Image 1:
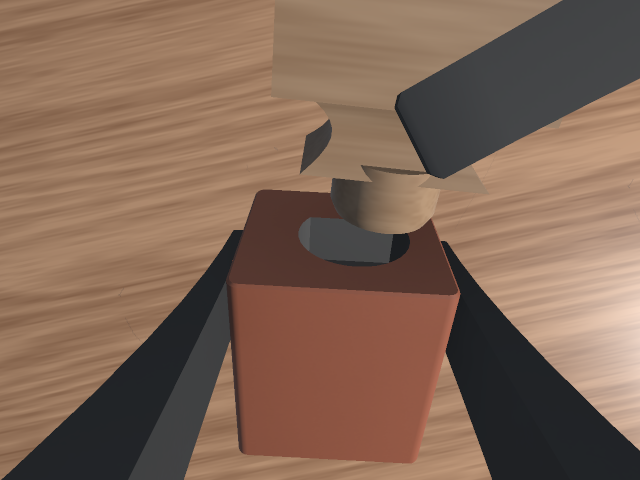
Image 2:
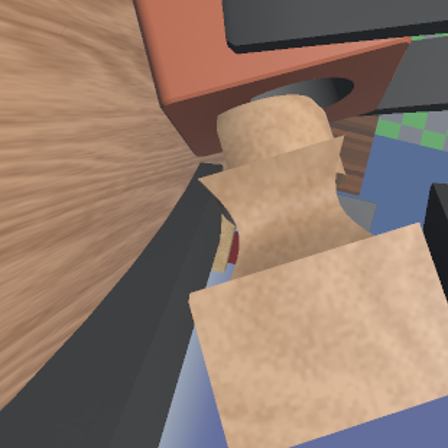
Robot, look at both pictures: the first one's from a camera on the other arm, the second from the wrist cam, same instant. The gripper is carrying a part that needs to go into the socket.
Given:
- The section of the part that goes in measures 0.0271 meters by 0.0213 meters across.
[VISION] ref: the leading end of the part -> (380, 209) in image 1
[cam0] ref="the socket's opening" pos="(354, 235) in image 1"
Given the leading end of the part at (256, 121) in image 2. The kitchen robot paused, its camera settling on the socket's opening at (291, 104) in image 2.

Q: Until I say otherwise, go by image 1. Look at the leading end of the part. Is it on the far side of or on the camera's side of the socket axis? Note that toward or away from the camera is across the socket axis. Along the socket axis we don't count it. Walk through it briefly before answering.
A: Image 1: tip at (380, 209), socket at (354, 235)
Image 2: tip at (256, 121), socket at (291, 104)
Let g be the gap along the axis, d the offset away from image 1's camera, and s the offset to the right in image 1
s ≈ 5.9 mm
In image 1 it looks 7.4 mm out along the axis: 0.86 g + 0.5 d - 0.02 s = 7.4
In image 2 it looks -7.6 mm across the axis (right is positive): -0.98 d + 0.2 s = -7.6
Solving: g = 3.5 mm, d = 9.0 mm
=> far side

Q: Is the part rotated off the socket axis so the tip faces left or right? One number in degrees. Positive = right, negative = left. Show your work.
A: Tip at (380, 209)
30 mm back along its center line: (403, 93)
If it were straight, that would be at (395, 92)
The difference has a component of 7.5 px right
At about 4.44 px/mm, that's 7.5 / 4.44 = 1.7 mm
Its tail end leans asin(1.7 / 30) = 3° that way, so its tip points left
=> -3

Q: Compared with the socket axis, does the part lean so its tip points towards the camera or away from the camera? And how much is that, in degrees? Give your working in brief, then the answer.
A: If it were straight, the part would be seen about 63° from end-on
It's seen about 62° from end-on
Its tail end leans 63 - 62 = 1° towards the camera, so its tip points away from the camera
=> away, 1°

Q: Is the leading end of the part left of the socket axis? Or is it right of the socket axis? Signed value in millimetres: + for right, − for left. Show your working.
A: Tip at (380, 209), socket at (354, 235)
Gap along the axis ≈ 3.4 mm
Pushed straight in, it lands at (378, 220)
Its miss has a component of 23.0 px right
Scale that way ≈ 3.89 px/mm
Offset = 23.0 / 3.89 = 5.9 mm
=> +5.9
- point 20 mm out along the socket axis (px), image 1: (361, 159)
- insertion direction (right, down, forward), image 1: [-0.05, 0.85, 0.52]
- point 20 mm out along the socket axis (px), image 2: (316, 194)
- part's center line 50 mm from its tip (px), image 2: (332, 368)
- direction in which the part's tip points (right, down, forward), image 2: [-0.30, -0.94, 0.19]
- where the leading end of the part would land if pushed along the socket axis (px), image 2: (252, 105)
